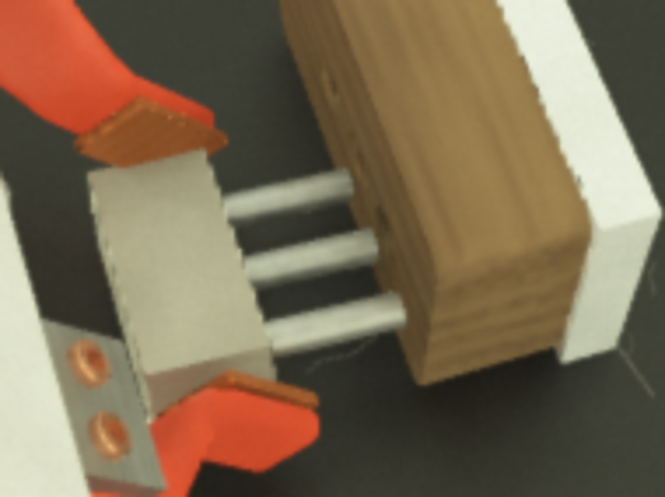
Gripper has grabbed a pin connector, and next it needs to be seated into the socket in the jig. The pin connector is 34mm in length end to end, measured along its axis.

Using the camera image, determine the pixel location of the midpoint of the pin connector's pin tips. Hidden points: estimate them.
(373, 245)
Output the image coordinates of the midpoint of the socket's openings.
(357, 158)
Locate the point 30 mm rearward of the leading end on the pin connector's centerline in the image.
(151, 296)
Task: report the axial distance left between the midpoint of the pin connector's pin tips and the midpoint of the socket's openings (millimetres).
1.6 mm
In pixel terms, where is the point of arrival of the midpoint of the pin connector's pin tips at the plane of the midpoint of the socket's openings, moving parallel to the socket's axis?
(385, 241)
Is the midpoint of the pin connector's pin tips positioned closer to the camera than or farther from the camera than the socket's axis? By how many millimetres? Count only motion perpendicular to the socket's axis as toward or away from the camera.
Unclear from this view: somewhere between 8.0 mm closer and 3.0 mm farther. A closer look or another angle would help.
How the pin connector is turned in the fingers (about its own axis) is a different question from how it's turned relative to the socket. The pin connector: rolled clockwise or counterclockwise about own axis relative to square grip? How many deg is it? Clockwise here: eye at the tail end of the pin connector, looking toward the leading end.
counterclockwise, 17°
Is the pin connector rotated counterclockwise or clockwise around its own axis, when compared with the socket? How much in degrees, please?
counterclockwise, 17°
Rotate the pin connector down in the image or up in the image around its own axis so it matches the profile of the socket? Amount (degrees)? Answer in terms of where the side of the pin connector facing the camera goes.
down, 17°
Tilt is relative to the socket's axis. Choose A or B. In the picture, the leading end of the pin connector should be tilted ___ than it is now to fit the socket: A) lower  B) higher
B
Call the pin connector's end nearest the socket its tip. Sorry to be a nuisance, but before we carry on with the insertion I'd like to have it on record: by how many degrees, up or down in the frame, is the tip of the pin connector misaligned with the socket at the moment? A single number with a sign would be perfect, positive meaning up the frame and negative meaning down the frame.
-3°
